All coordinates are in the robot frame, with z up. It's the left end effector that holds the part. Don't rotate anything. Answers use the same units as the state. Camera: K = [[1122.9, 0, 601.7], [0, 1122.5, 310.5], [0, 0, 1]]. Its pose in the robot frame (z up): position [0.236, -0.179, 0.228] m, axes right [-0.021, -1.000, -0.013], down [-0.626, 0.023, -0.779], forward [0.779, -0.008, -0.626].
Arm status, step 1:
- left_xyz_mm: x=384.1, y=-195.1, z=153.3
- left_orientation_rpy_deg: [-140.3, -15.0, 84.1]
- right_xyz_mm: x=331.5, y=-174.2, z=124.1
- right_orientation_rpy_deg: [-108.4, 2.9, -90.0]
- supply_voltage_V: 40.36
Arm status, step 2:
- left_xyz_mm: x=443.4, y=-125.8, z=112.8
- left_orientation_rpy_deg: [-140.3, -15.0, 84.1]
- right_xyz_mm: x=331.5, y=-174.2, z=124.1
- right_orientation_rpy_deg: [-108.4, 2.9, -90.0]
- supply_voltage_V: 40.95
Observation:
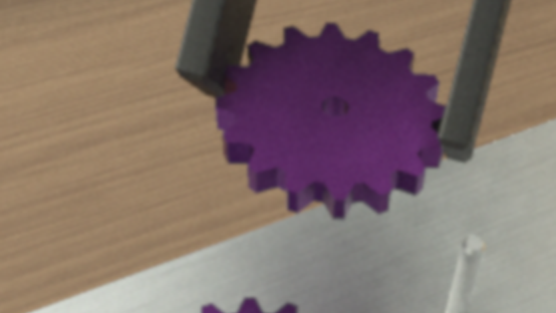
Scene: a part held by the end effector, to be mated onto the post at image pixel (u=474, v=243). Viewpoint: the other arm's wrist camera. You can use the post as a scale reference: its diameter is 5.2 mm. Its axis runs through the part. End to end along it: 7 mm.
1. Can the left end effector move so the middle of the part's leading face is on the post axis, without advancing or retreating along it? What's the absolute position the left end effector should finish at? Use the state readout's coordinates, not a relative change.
x=426.6, y=-156.5, z=98.5
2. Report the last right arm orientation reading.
[-108.4, 2.9, -90.0]
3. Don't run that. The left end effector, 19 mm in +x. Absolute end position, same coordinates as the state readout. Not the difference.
x=462.4, y=-125.8, z=112.8
